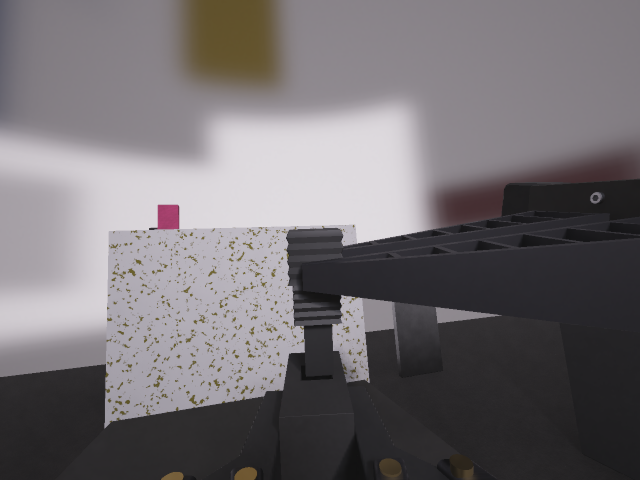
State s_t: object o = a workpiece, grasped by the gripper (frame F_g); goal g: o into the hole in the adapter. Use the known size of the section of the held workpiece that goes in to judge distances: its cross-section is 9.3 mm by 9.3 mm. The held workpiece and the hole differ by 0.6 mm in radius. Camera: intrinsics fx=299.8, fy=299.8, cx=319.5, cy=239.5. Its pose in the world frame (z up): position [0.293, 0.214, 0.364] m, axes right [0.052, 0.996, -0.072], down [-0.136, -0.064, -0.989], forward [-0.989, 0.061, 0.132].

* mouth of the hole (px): x=316, y=372
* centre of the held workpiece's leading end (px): x=319, y=368
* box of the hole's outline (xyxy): [300, 364, 333, 380]
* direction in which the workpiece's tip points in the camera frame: [0.04, 0.99, 0.09]
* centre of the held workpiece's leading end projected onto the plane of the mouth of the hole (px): x=319, y=369
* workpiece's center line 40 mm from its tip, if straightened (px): x=314, y=253
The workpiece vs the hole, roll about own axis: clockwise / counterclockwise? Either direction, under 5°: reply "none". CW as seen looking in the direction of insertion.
none
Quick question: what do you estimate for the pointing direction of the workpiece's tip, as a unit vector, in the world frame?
[-0.23, -0.02, -0.97]
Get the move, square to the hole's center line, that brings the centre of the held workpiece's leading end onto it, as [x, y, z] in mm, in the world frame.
[1.4, -1.0, -0.2]
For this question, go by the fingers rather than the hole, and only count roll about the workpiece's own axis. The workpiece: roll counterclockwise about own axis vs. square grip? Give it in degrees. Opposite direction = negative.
0
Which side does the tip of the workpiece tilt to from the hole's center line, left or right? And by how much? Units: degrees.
0°
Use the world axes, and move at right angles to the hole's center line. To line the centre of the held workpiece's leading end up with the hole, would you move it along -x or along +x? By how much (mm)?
+x, 1.4 mm
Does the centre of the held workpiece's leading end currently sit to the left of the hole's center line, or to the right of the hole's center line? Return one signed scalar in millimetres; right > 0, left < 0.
1.0
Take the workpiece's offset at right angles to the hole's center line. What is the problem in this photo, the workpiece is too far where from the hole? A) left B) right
B
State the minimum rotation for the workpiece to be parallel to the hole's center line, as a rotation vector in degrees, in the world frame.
[0, -3, 0]
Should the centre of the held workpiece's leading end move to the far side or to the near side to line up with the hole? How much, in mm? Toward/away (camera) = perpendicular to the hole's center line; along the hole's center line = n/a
near side, 1.4 mm
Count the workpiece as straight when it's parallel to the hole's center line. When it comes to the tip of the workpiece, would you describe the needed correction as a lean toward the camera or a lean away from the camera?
Toward
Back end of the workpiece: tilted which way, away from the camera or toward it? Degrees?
Toward the camera, 3°
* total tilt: 3°
